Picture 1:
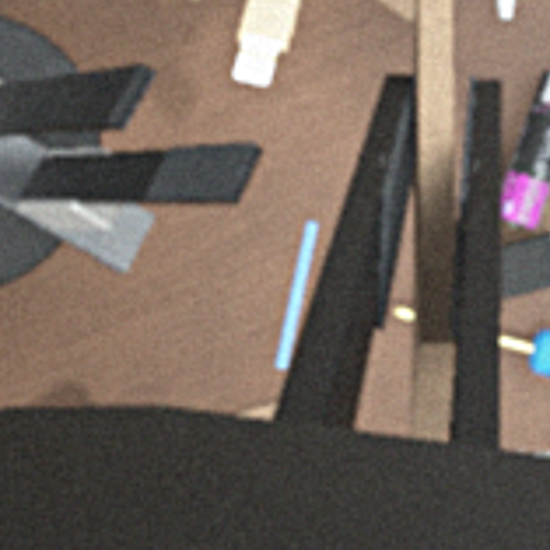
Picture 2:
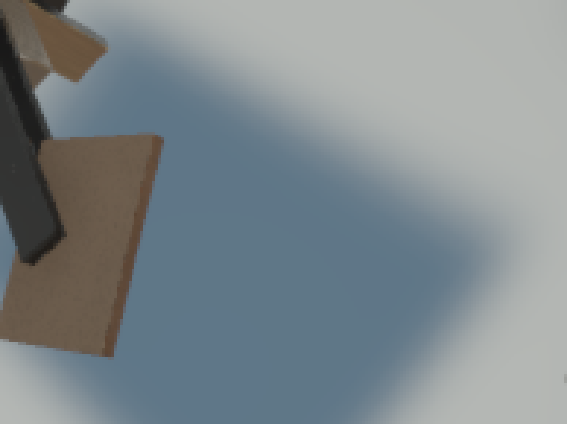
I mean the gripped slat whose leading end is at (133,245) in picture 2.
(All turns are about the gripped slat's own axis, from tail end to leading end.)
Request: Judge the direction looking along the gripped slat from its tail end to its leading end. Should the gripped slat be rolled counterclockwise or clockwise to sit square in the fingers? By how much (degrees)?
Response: clockwise, 5°
